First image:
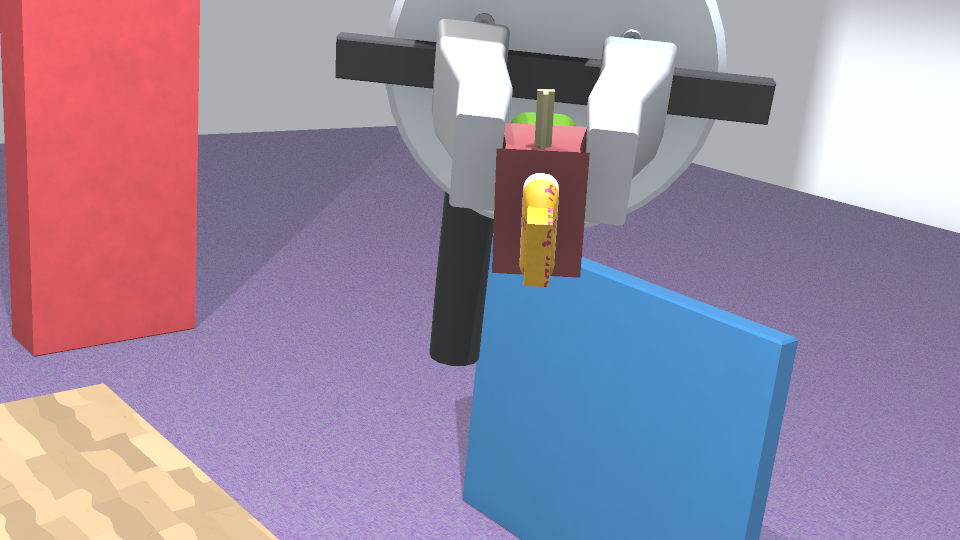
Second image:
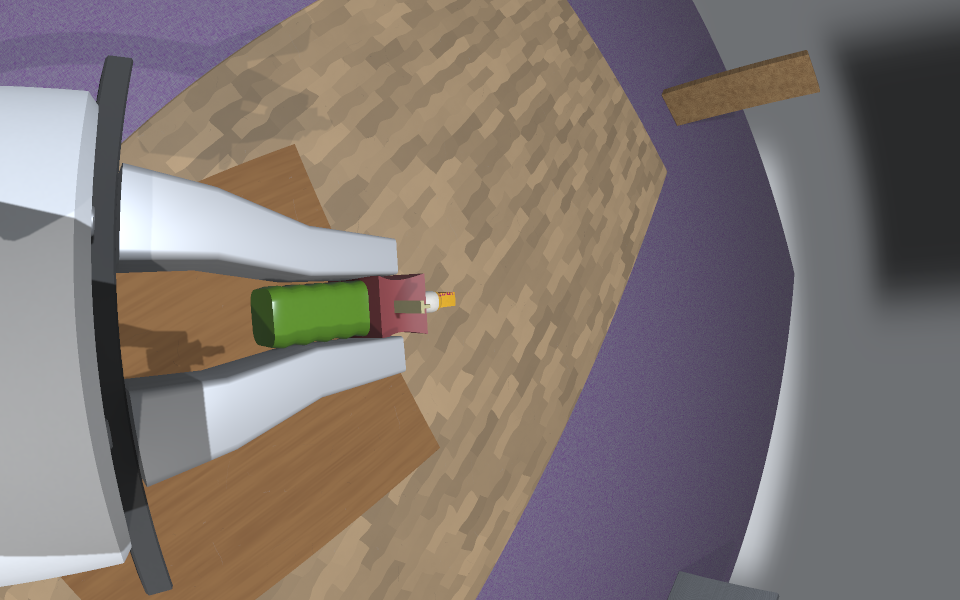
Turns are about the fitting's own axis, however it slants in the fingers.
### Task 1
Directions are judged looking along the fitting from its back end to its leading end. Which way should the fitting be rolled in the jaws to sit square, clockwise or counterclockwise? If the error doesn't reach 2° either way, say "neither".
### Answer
Counterclockwise
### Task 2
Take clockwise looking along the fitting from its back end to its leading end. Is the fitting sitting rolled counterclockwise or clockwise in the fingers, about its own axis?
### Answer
Clockwise
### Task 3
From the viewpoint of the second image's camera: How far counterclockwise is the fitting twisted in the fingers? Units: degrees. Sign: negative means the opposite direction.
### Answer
-3
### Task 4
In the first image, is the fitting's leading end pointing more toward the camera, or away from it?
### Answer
Toward
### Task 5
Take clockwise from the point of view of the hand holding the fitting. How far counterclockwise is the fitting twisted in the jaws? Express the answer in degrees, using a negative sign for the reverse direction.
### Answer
-3
